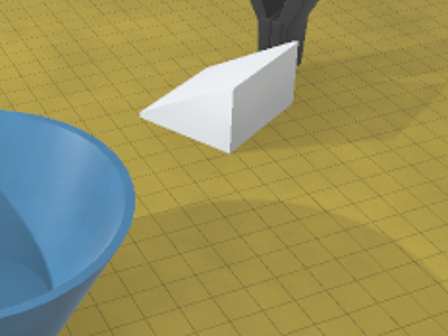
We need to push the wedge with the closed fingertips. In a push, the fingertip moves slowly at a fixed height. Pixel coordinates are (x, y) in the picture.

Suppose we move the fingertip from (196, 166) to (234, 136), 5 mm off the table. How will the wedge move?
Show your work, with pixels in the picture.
In the picture, it goes mostly right.
The center of mass is at (231, 93). Projected to the push's height, it's at (230, 106).
The push's line passes below the center of mass.
Pushing right, below the center of mass, turns it counterclockwise.
Answer: It slides, and turns counterclockwise by about 15° (seen from above).
